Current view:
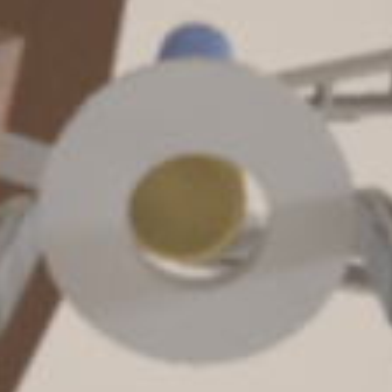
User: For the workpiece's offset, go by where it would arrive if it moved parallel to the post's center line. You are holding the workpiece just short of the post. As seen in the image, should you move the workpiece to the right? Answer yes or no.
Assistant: No
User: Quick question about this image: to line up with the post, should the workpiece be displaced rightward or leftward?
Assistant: It should be displaced leftward.
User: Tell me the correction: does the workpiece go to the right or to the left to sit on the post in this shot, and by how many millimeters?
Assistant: To the left, 3.1 millimeters
